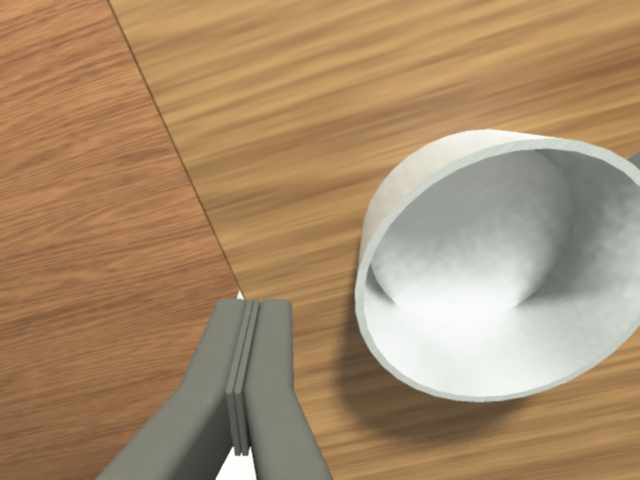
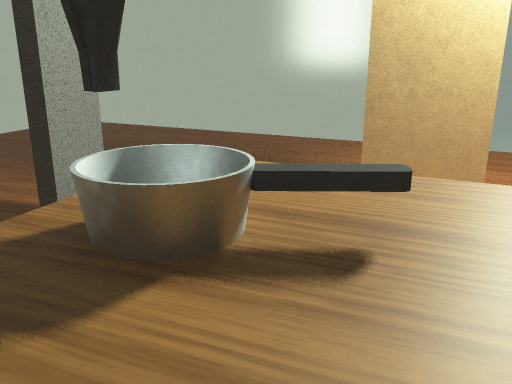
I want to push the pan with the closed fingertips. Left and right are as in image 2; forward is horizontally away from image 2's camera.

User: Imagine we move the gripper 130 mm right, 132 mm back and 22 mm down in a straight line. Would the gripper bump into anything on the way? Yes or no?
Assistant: No
